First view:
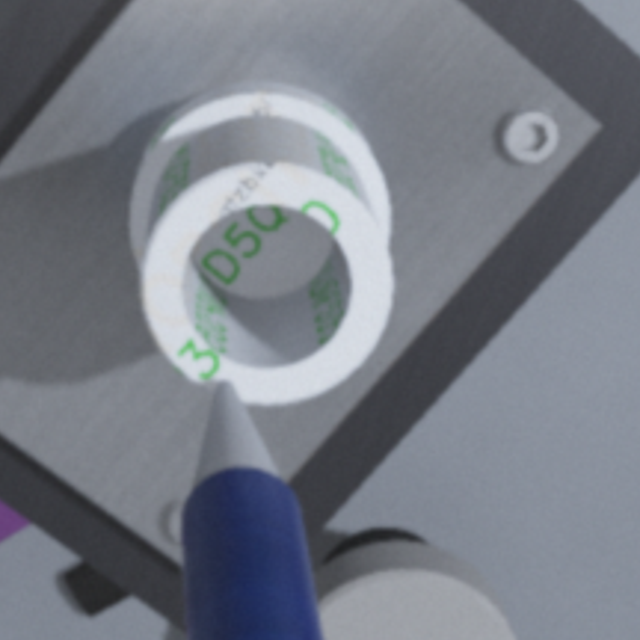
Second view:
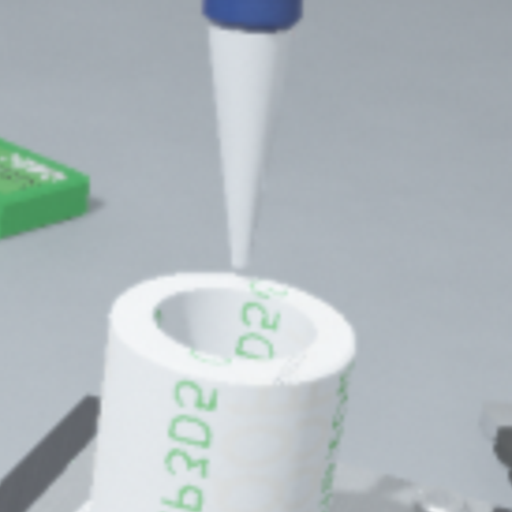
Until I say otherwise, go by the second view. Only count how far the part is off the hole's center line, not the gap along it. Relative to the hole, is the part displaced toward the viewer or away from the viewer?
Away from the viewer
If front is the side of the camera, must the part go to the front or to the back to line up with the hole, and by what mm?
To the front, 9.4 mm.
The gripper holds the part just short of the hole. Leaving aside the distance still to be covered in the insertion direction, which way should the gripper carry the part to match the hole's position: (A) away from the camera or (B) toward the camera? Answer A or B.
B
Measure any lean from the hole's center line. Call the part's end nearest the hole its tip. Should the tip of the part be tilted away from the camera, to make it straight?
Yes
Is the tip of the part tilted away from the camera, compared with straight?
No
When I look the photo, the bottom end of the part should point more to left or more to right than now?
left
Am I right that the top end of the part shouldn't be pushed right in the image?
No
